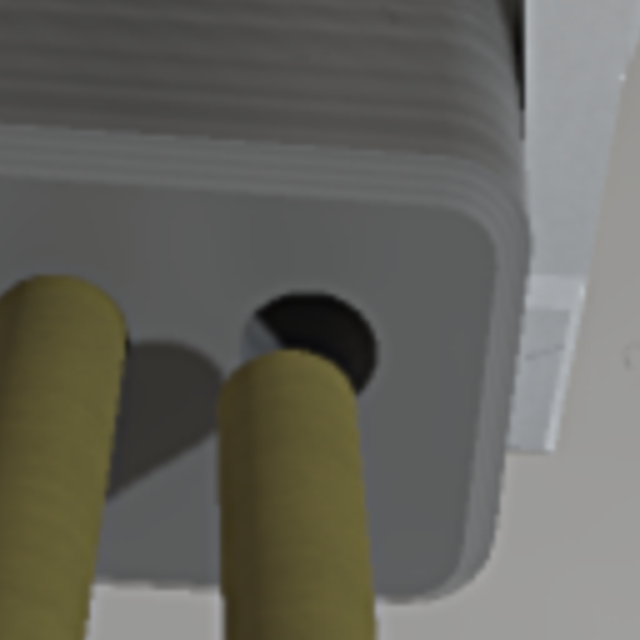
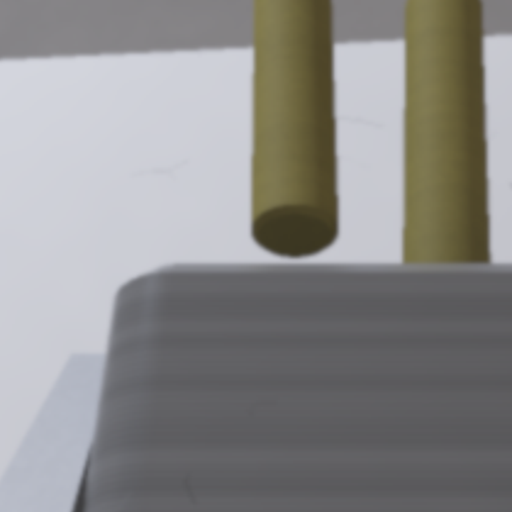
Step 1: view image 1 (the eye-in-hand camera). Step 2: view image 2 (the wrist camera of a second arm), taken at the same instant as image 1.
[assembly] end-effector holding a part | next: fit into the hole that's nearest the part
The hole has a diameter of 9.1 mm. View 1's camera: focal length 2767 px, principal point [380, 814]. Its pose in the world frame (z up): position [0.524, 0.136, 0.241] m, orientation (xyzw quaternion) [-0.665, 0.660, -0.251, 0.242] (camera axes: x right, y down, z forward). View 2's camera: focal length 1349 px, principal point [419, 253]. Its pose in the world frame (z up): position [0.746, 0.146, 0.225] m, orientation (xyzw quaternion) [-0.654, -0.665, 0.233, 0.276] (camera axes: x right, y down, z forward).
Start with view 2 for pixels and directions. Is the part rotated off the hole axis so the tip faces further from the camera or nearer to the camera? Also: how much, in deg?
nearer, 2°
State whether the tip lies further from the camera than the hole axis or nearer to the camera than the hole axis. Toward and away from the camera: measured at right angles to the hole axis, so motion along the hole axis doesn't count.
nearer
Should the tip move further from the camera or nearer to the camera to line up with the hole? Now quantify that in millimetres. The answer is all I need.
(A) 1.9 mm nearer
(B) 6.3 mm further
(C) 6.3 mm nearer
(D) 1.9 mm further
D
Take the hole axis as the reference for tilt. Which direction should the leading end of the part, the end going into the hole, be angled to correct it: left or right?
left
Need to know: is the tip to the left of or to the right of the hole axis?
right
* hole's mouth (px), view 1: [307, 353]
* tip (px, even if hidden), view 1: [286, 404]
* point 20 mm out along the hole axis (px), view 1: [301, 528]
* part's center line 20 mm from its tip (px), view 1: [297, 603]
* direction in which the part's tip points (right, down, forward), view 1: [-0.06, -0.67, 0.74]
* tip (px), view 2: [295, 236]
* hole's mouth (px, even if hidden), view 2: [278, 326]
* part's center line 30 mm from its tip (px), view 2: [293, 17]
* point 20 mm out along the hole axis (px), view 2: [289, 159]
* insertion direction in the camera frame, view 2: [0.00, 0.83, -0.55]
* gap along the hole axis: 9.2 mm
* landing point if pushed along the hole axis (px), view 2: [290, 317]
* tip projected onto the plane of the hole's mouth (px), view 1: [289, 327]
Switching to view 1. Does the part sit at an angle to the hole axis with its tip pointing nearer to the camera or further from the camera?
nearer
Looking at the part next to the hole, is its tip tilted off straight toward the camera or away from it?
Its tip is tilted off toward the camera.
